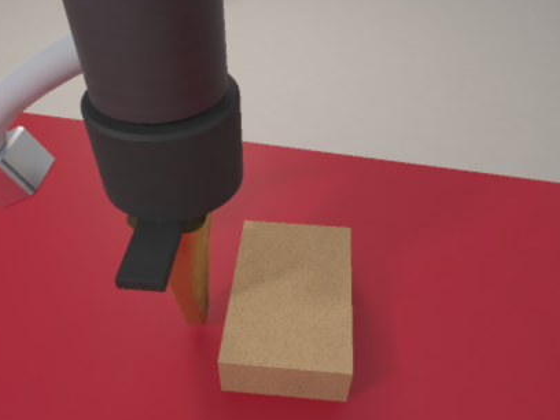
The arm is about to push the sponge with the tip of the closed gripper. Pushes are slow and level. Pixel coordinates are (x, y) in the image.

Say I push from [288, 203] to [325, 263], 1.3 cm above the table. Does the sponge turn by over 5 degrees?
Yes.
